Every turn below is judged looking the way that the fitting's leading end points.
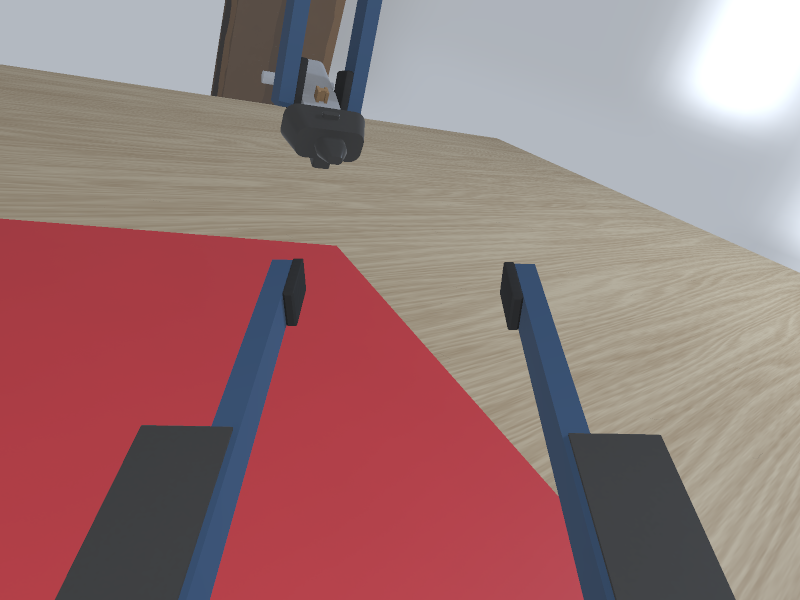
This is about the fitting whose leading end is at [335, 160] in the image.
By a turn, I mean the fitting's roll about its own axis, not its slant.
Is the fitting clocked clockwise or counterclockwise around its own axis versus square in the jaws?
Clockwise
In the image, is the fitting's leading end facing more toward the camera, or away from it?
Toward
